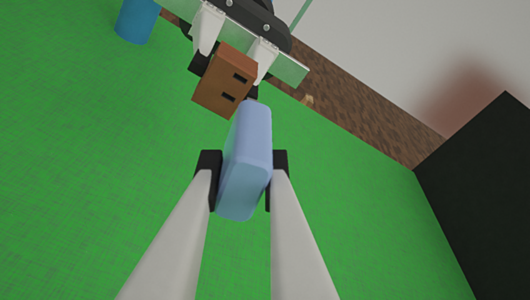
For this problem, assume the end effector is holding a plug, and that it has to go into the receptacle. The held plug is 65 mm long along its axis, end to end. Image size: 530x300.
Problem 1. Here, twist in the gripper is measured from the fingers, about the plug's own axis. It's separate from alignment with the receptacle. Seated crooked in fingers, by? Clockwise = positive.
+20°
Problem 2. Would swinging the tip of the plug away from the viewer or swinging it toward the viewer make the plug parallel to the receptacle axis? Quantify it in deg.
0°
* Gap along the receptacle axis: 9.2 mm
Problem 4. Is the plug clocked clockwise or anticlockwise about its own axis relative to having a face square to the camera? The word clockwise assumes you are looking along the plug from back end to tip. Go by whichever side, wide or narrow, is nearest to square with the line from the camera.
Clockwise
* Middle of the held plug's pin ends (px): (248, 110)
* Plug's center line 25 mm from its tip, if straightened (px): (246, 135)
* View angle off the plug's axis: 28°
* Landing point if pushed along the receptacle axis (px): (249, 102)
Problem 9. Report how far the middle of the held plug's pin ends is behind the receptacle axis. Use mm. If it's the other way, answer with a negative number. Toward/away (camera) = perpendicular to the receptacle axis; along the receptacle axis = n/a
7.0
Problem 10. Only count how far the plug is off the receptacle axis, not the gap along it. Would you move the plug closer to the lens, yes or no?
Yes
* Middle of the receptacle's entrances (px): (234, 88)
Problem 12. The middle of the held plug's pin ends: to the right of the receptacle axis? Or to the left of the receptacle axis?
Right
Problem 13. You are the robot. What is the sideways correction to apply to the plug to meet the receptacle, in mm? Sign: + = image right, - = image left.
-9.4 mm
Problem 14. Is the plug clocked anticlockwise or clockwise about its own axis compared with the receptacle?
Anticlockwise
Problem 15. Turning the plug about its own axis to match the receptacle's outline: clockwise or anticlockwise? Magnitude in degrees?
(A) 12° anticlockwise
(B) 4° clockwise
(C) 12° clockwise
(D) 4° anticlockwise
C
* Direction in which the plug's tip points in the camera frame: [0.00, -0.57, 0.82]
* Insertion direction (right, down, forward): [0.00, -0.57, 0.82]
